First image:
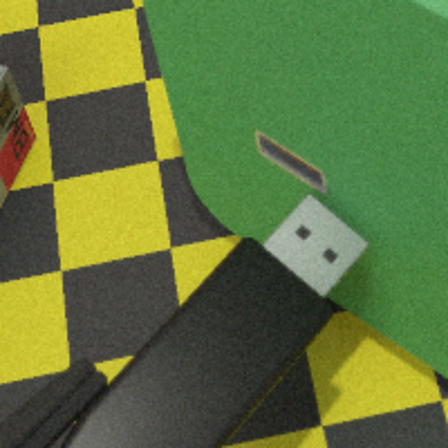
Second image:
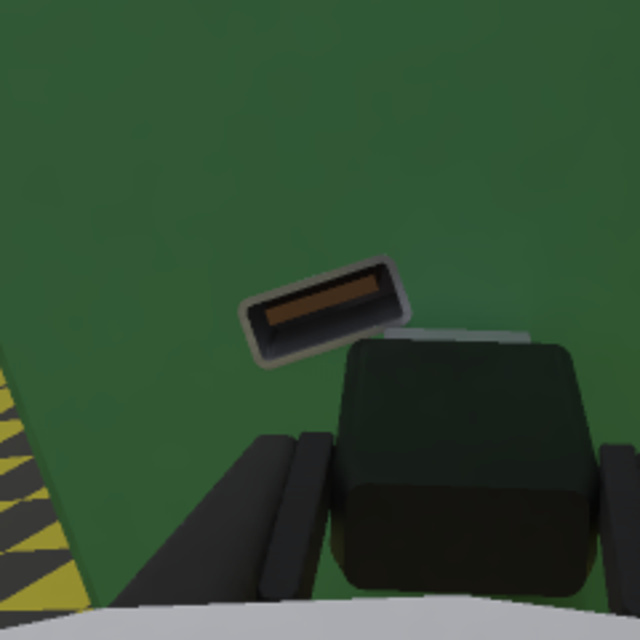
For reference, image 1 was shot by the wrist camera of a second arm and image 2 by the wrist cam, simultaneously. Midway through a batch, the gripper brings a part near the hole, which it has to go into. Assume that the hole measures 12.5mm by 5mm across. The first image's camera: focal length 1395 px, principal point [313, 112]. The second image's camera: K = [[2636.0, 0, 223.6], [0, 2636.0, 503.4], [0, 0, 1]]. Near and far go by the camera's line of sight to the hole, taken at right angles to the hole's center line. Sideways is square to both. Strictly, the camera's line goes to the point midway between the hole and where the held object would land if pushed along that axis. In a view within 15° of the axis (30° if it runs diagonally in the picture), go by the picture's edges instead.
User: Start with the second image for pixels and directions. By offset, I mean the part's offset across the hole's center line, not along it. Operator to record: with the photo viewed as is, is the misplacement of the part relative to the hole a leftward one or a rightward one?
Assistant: Rightward
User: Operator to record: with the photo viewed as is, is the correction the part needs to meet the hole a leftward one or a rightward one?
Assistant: Leftward
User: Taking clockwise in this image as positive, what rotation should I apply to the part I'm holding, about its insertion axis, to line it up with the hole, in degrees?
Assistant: -20°
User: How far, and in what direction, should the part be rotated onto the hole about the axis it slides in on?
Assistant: 20 degrees counterclockwise
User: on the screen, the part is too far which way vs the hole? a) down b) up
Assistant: a
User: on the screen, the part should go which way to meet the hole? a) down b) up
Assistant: b
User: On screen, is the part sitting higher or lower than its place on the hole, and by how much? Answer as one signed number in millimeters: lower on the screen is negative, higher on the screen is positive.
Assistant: -3 mm
